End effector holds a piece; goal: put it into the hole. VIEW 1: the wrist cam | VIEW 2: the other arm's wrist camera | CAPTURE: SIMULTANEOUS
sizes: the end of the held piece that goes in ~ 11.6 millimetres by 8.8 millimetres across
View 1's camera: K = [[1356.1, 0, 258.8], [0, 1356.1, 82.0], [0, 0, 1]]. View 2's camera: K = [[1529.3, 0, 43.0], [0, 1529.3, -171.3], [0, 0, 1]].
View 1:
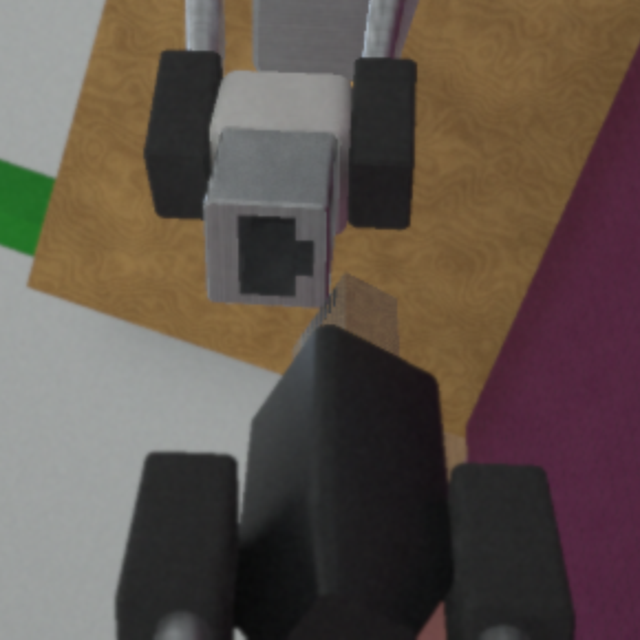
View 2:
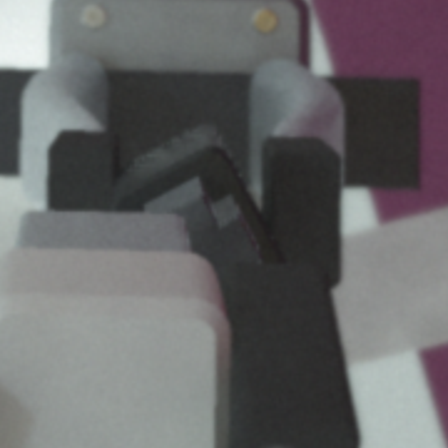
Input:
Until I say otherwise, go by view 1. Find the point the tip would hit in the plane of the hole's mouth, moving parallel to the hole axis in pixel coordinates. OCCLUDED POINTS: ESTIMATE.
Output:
[348, 259]
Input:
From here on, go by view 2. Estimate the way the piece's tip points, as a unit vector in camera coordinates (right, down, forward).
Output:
[-0.07, -0.11, -0.99]
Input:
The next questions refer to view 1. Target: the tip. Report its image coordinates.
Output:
[344, 321]
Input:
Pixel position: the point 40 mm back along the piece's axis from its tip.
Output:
[342, 582]
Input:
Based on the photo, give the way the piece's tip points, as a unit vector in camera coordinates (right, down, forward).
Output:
[0.06, -0.39, 0.92]
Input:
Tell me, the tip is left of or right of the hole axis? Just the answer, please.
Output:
right
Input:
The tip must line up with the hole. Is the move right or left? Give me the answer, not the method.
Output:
left
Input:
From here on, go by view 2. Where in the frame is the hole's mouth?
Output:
[100, 297]
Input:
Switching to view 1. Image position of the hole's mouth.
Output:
[266, 256]
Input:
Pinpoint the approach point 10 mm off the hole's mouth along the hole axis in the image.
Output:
[258, 310]
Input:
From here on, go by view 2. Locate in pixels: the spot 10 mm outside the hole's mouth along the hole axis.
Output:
[100, 263]
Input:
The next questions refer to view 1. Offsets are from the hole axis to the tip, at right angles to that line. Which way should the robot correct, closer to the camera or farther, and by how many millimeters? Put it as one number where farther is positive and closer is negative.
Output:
+1.0 mm
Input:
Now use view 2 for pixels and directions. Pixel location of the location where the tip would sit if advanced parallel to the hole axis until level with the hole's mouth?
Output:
[210, 302]
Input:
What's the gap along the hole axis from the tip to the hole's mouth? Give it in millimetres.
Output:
11.3 mm
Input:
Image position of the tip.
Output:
[201, 263]
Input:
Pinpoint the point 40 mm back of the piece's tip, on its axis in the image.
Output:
[191, 206]
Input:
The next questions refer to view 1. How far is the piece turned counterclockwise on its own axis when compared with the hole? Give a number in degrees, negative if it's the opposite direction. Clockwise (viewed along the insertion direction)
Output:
-29
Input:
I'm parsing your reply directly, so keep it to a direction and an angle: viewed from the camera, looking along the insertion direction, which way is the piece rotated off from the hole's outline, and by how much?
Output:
clockwise 29°
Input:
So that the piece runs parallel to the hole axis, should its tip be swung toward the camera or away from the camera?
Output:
toward
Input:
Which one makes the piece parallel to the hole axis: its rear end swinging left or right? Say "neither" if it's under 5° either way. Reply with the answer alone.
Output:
neither
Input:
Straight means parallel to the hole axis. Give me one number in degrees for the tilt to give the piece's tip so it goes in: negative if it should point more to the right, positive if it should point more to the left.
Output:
-2°
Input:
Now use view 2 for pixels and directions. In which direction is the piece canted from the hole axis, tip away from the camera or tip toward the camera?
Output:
toward
